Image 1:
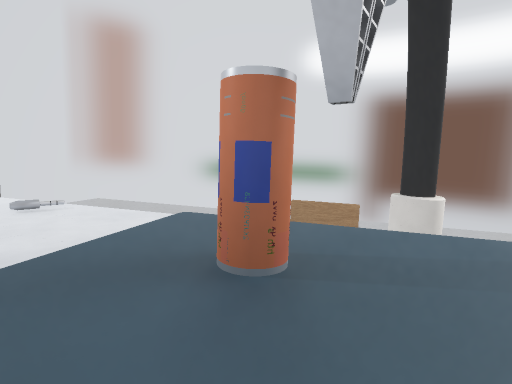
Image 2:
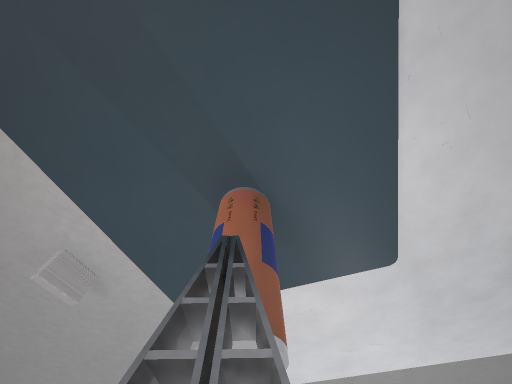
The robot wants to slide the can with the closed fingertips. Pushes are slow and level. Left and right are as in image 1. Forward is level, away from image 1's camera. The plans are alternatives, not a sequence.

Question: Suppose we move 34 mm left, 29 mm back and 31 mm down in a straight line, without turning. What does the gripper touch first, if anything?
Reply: Nothing

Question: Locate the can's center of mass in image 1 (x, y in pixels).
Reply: [255, 173]

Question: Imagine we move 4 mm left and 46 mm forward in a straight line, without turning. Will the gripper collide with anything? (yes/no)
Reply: no
